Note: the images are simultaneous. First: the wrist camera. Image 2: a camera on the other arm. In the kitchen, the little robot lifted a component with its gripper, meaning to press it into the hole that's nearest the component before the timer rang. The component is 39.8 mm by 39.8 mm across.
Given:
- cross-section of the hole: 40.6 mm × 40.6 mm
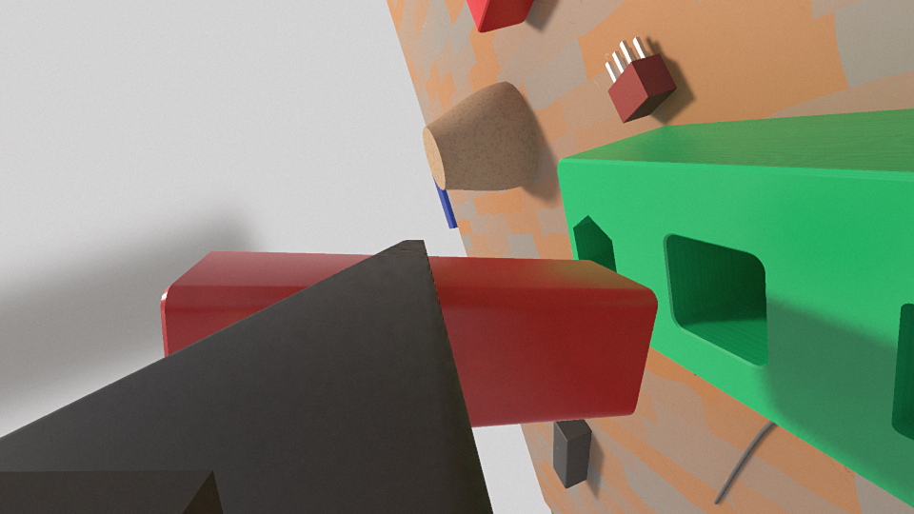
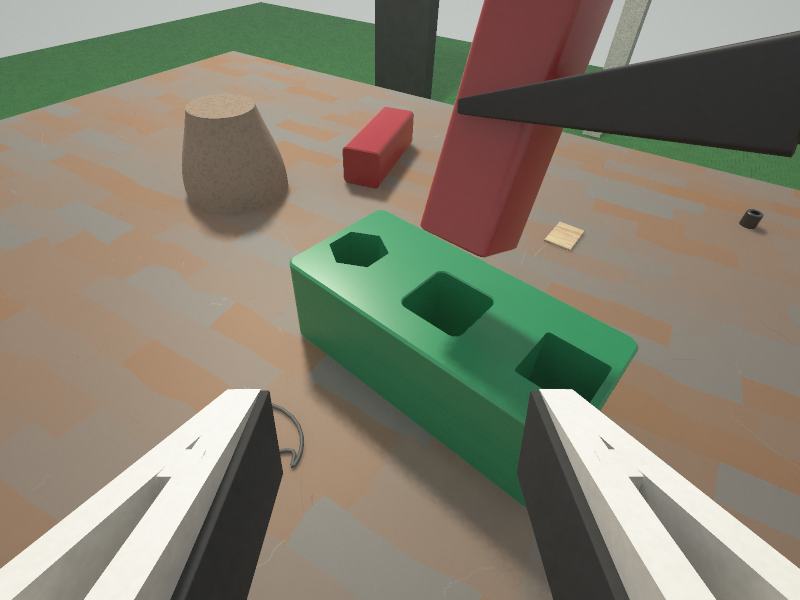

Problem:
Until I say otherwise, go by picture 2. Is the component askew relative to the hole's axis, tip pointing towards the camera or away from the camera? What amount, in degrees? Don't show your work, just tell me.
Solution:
towards, 19 degrees
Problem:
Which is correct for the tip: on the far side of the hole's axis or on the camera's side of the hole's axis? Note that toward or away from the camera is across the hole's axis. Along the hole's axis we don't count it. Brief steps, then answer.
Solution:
Picture 2: tip at (468, 238), hole at (448, 301)
Picture 1: tip at (608, 331), hole at (710, 297)
Let g be the gap along the axis, d the offset away from picture 2's camera, and s the offset to the right in picture 2
s ≈ 5.1 mm
In picture 2 it looks 33.3 mm out along the axis: 0.74 g + 0.68 d - 0.01 s = 33.3
In picture 1 it looks -2.1 mm across the axis (down is positive): -0.99 d + 0.11 s = -2.1
Solving: g = 42.6 mm, d = 2.7 mm
Final answer: far side
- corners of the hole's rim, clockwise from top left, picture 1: (663, 232), (762, 257), (766, 372), (673, 325)
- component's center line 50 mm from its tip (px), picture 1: (460, 334)
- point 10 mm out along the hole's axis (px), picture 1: (686, 306)
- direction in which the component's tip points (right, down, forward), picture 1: [0.97, 0.02, 0.25]
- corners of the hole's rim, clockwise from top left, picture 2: (398, 302), (441, 269), (497, 300), (456, 338)
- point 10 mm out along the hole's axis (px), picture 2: (450, 288)
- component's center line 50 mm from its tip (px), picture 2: (502, 137)
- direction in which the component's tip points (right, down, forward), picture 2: [-0.25, 0.87, 0.43]
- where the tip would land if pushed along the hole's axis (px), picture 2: (457, 299)
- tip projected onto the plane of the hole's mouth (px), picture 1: (717, 287)
